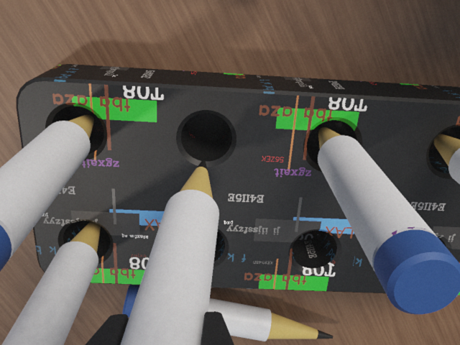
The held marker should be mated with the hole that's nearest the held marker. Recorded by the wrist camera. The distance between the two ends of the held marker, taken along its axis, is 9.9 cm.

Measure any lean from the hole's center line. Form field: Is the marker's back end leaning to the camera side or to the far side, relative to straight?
The back end leans 3° to the far side.
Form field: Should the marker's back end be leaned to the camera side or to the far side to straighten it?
The back end should be leaned 3° to the camera side.
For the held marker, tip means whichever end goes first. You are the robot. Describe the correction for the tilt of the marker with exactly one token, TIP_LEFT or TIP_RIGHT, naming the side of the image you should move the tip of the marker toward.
TIP_LEFT
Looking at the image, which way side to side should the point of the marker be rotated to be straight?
Left
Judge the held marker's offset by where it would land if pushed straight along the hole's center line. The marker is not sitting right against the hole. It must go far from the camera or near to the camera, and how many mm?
Near to the camera, by 6.4 mm.
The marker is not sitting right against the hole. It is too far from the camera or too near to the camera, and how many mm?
Too far from the camera, by 6.4 mm.
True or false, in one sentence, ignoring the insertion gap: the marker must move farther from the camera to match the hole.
False, it must not move farther from the camera.
